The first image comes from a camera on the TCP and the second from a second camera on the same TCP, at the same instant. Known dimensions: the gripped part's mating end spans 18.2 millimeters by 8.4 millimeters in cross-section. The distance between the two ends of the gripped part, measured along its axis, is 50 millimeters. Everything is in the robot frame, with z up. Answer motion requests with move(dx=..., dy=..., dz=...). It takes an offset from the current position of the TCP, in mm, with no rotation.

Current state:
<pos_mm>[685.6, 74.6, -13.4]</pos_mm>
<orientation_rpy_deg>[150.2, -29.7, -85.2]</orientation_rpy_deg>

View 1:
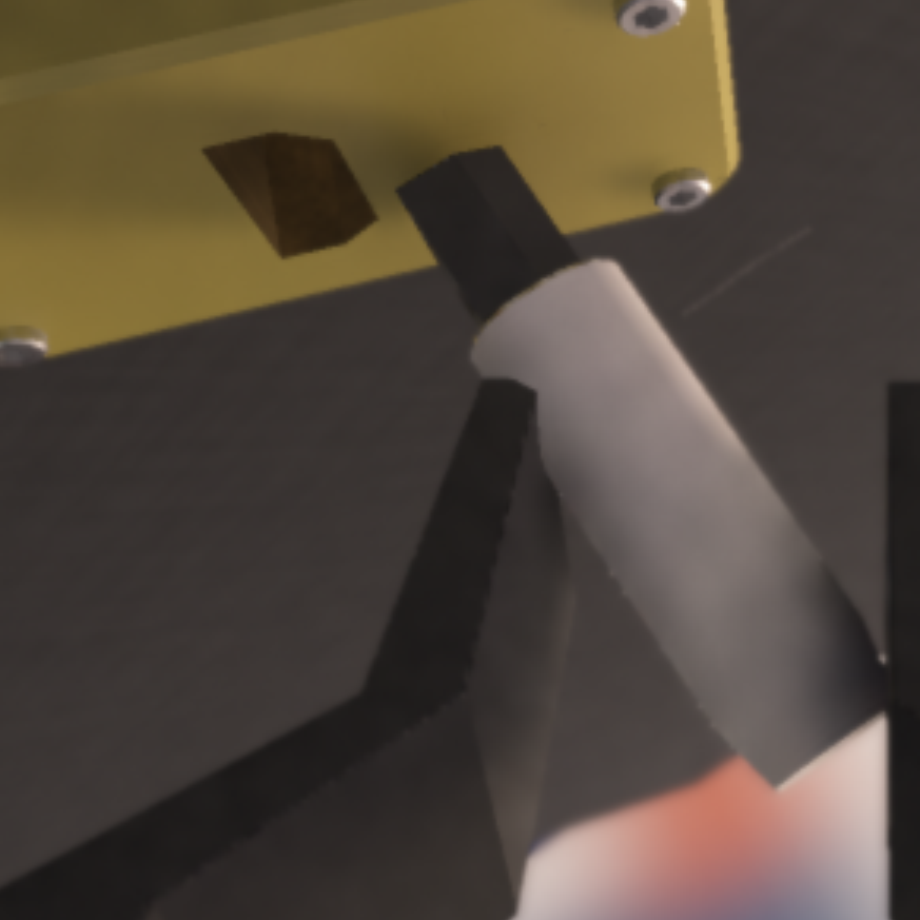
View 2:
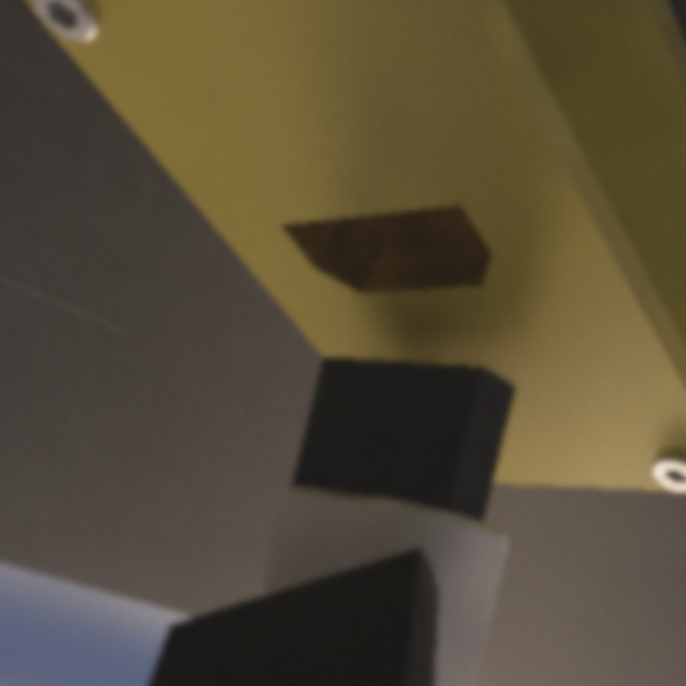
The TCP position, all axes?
[685.6, 74.6, -13.4]
